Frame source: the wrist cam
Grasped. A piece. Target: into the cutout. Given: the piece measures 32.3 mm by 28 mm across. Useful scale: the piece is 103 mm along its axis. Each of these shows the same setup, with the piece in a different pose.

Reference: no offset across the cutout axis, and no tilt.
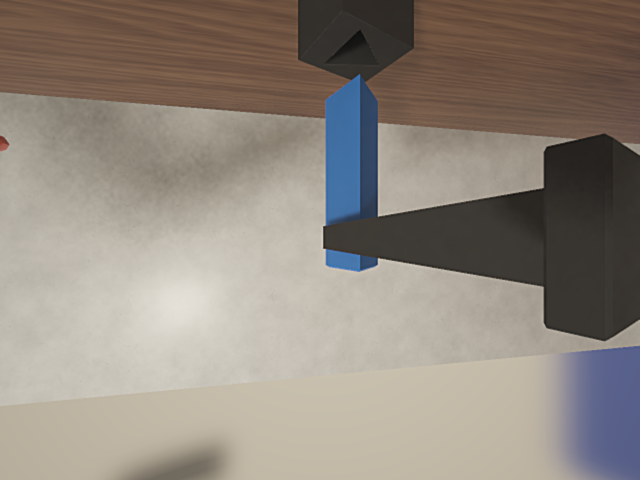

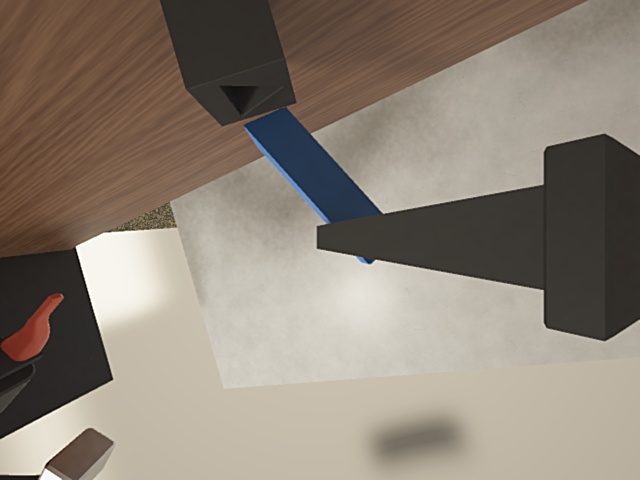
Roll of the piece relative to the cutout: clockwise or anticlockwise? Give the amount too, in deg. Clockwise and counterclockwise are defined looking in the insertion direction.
clockwise, 3 degrees

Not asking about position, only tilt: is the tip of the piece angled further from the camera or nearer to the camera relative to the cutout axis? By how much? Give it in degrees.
further, 4 degrees

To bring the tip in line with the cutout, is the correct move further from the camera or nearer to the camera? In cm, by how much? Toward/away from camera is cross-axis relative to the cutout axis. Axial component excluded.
nearer, 1.29 cm

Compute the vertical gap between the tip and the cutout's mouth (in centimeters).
1.10 cm

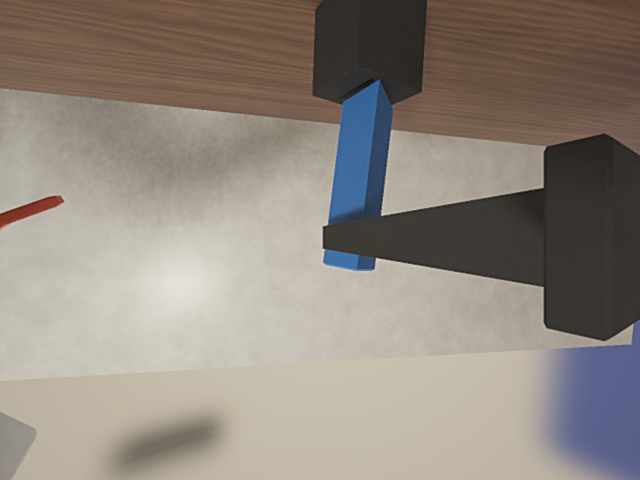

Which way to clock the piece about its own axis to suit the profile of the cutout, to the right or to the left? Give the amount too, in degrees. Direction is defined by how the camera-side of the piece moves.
0 degrees

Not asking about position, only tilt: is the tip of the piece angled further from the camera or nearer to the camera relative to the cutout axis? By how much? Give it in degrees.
further, 7 degrees

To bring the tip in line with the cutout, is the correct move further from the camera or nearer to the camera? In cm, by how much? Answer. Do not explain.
further, 0.51 cm

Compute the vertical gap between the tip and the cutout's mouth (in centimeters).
0.35 cm

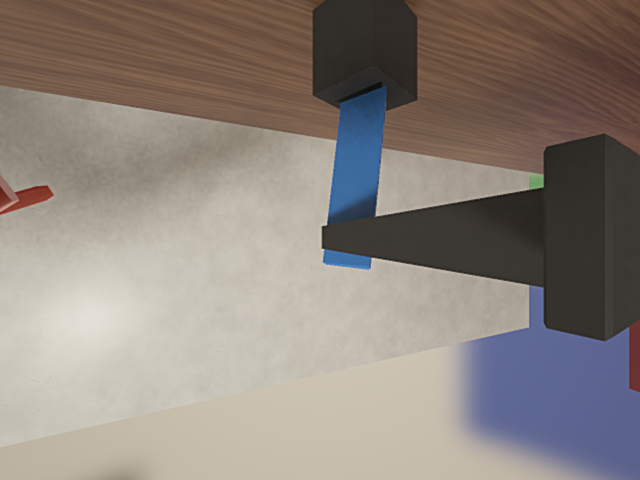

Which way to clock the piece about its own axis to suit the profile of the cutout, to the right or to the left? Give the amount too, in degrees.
left, 2 degrees

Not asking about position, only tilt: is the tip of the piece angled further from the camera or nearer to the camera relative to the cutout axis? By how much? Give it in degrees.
further, 8 degrees

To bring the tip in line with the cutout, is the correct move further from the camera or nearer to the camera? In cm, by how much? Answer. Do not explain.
further, 0.12 cm

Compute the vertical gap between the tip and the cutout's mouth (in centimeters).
0.26 cm

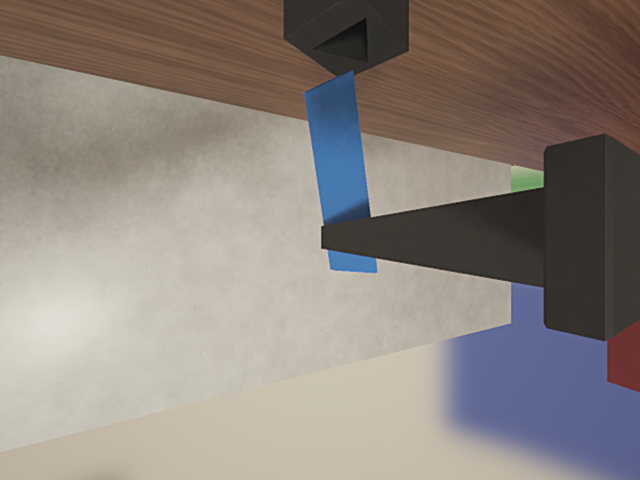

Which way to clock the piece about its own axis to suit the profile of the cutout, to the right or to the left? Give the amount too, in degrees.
left, 1 degree

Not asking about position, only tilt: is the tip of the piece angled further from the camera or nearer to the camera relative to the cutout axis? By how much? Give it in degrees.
nearer, 9 degrees

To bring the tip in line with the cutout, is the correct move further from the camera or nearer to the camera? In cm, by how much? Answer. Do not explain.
nearer, 0.53 cm

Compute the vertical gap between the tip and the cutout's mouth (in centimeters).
1.68 cm

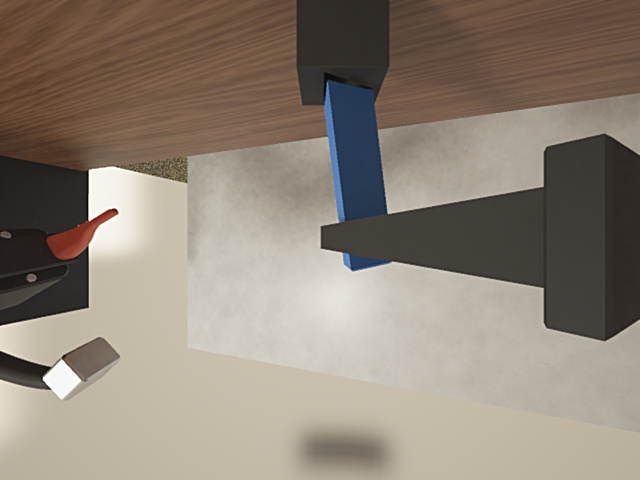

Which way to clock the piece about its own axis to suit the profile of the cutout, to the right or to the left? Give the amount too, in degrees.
left, 2 degrees

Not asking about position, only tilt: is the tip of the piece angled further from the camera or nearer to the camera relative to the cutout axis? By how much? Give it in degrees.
nearer, 1 degree

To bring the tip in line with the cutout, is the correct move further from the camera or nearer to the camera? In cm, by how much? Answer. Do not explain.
further, 0.84 cm

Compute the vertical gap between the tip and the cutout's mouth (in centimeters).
0.63 cm

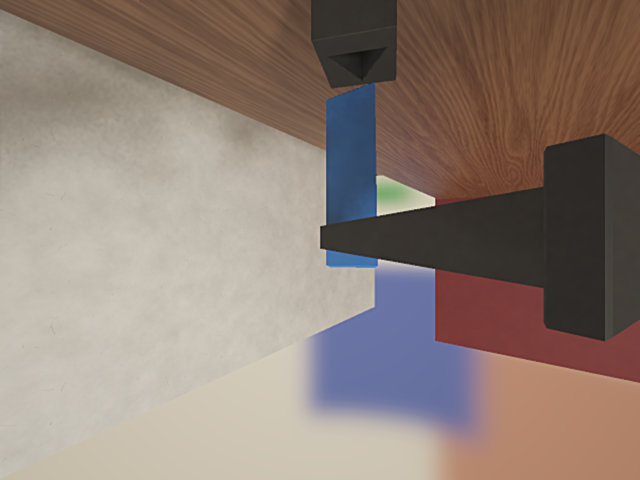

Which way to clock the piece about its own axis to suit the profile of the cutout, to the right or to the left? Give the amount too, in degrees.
right, 19 degrees

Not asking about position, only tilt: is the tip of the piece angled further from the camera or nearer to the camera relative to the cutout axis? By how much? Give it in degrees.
further, 5 degrees

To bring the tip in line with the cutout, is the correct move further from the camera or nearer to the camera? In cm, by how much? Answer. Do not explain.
nearer, 0.37 cm

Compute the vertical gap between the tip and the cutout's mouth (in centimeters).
1.88 cm
